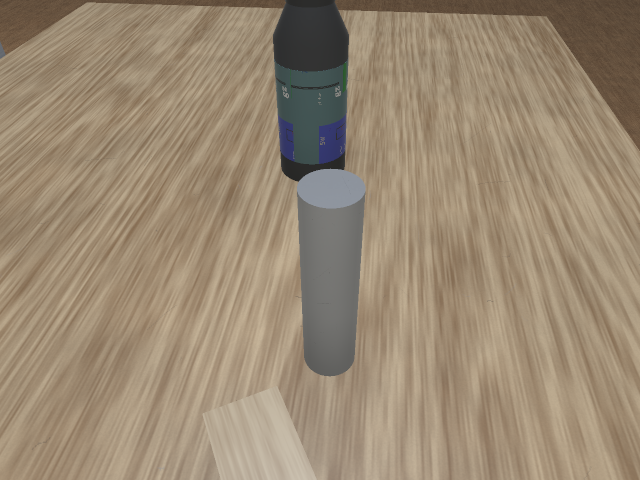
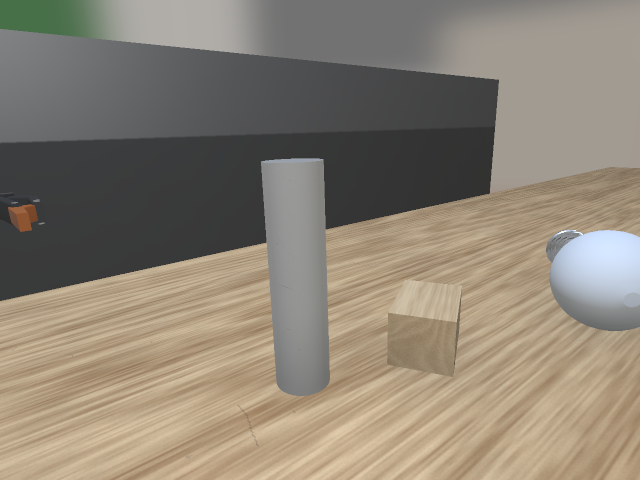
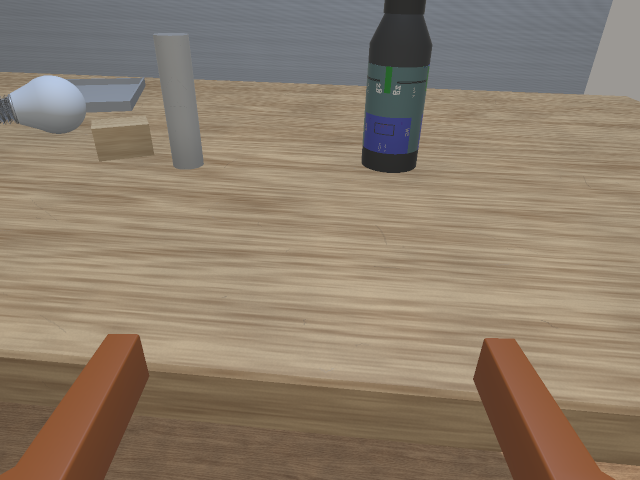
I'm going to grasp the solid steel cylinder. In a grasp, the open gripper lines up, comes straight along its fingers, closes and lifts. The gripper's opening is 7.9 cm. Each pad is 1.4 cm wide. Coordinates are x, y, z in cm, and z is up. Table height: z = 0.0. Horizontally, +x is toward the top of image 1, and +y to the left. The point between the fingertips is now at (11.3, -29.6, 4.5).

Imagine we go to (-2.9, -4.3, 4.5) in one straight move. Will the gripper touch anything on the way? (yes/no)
yes
